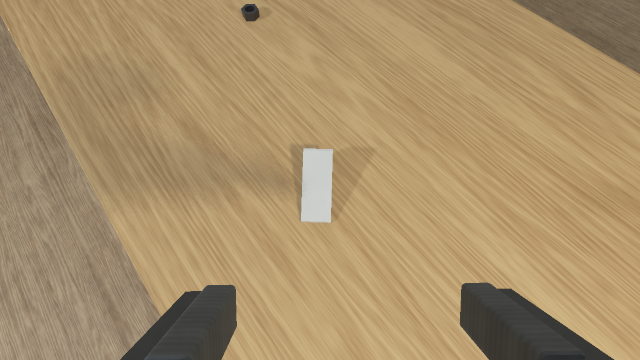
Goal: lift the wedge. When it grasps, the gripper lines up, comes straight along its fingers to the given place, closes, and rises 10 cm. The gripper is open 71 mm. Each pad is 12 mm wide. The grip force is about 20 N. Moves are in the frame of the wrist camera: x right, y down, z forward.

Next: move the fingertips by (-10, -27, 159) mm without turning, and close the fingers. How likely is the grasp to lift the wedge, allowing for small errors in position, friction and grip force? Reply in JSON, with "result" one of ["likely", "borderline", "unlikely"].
{"result": "borderline"}

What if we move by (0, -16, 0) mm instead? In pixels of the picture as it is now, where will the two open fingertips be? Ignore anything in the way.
(236, 256) and (459, 254)

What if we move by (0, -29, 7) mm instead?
(242, 212) and (449, 211)

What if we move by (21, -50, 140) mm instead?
(313, 167) and (399, 167)

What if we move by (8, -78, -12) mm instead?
(254, 40) and (510, 40)

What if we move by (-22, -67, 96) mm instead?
(247, 139) and (354, 138)

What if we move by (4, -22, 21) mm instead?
(263, 225) and (444, 224)

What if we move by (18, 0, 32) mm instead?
(300, 272) and (464, 271)

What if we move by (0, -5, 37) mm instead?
(261, 257) and (418, 256)
